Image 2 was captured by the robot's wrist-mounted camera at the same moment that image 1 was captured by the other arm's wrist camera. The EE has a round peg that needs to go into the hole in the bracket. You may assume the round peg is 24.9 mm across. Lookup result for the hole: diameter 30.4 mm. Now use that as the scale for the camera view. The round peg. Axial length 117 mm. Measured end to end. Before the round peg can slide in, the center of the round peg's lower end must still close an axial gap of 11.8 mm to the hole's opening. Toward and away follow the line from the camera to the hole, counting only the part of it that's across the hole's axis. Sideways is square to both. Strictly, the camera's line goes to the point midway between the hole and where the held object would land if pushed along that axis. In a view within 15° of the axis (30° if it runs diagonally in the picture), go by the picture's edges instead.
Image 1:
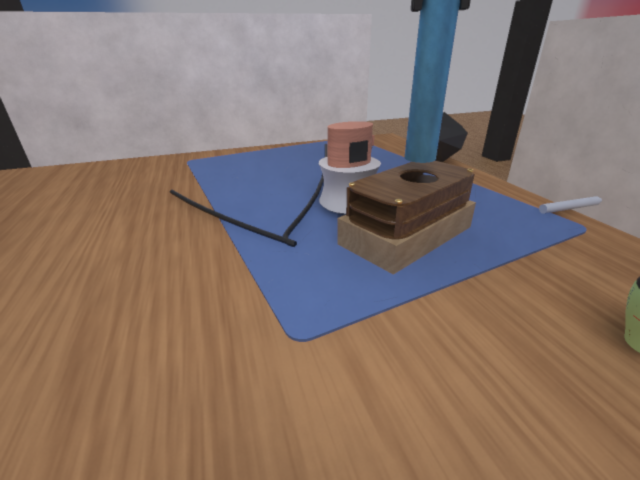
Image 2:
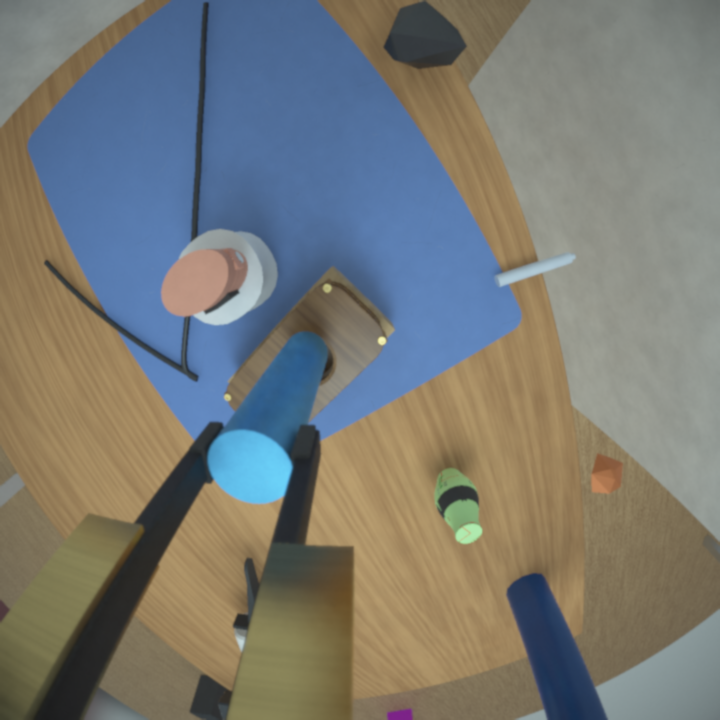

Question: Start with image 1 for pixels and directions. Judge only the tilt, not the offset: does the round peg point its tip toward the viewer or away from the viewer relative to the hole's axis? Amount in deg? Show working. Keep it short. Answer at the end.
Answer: If it were straight, the round peg would be seen about 74° from end-on
It's seen about 74° from end-on
Its tail end leans 74 - 74 = 0°
So: 0 degrees
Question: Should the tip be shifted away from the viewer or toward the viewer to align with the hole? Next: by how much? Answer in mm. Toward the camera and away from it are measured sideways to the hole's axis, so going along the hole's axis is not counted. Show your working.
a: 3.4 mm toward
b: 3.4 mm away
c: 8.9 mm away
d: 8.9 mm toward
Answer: Image 1: tip at (419, 158), hole at (419, 175)
Image 2: tip at (306, 352), hole at (308, 361)
Let g be the gap along the axis, d the offset away from image 1's camera, and s the offset to the right in image 1
s ≈ -1.3 mm
In image 1 it looks 14.0 mm out along the axis: 0.95 g + 0.32 d = 14.0
In image 2 it looks -4.0 mm out along the axis: 0.33 g - 0.92 d - 0.22 s = -4.0
Solving: g = 11.7 mm, d = 8.9 mm
So: d
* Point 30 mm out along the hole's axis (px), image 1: (424, 138)
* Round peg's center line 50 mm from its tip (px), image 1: (428, 92)
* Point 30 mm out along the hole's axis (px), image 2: (301, 378)
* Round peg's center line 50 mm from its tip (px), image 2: (290, 383)
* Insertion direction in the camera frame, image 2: [0.00, -0.29, 0.96]
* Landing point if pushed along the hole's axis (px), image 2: (308, 347)
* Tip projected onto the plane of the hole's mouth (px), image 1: (418, 172)
